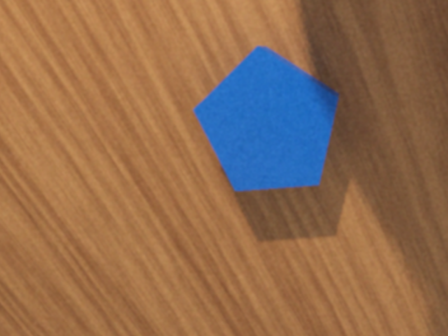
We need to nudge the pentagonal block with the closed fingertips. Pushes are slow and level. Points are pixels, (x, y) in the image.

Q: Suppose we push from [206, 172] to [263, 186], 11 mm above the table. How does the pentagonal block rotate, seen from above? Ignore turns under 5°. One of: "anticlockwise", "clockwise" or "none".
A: anticlockwise

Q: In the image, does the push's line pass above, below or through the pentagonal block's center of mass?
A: Below it

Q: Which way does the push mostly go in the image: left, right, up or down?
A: right
